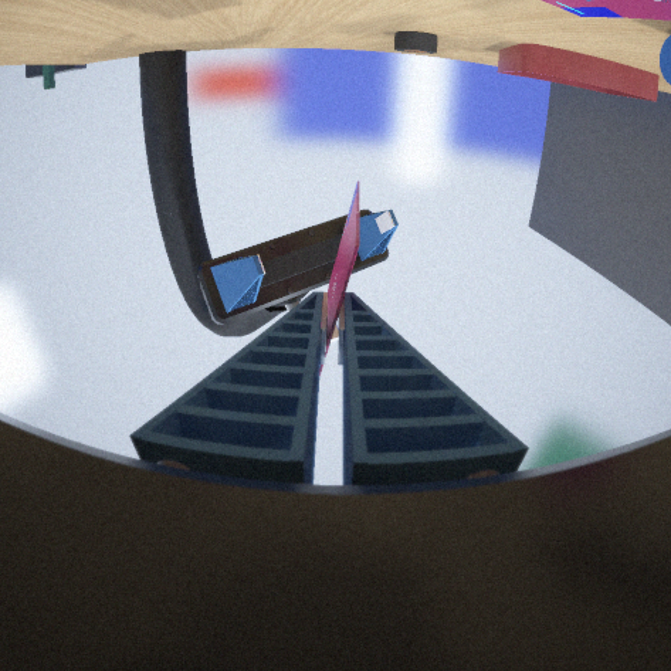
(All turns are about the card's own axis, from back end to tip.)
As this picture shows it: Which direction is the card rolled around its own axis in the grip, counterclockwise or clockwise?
Clockwise
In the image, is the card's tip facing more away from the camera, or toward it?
Away
